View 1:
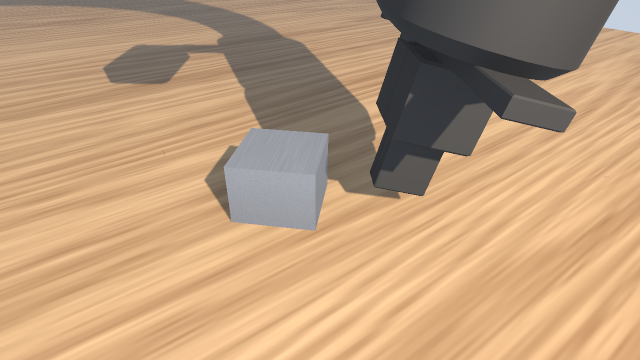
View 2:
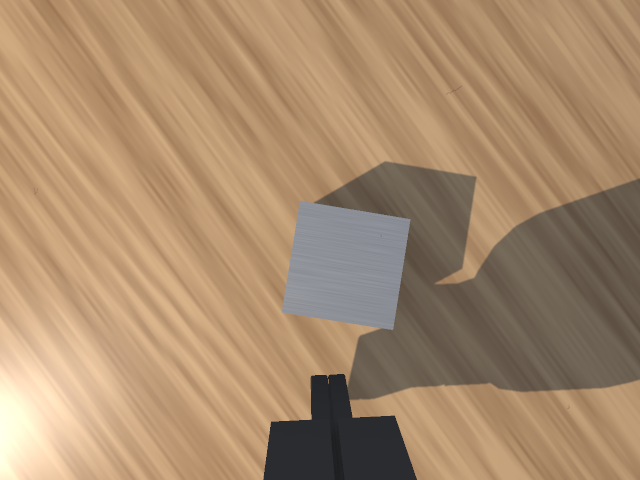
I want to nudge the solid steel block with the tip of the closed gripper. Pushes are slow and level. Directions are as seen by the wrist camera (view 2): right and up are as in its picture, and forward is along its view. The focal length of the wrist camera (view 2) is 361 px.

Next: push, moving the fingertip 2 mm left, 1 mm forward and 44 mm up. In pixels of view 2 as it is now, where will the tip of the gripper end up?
(321, 278)

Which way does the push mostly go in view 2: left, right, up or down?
up

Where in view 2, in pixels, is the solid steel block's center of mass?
(342, 263)

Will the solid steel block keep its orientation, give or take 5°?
No

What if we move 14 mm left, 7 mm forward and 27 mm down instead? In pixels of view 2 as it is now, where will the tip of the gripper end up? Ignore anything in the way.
(291, 465)
